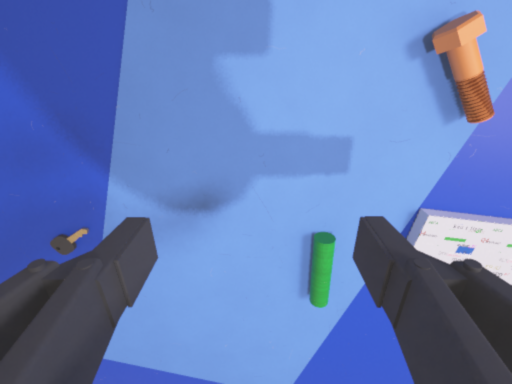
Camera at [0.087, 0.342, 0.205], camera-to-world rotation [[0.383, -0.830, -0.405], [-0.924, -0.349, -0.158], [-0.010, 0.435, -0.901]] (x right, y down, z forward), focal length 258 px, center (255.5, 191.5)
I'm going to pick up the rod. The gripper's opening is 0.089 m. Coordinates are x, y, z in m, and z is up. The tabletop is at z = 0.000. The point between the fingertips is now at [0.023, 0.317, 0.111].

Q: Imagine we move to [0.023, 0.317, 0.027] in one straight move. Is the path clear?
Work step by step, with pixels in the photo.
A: Path of the gripper's tip: [254, 237] to [256, 169]
Height above the table: 0.111 m to 0.027 m
Nothing is in the way.
Answer: Yes.
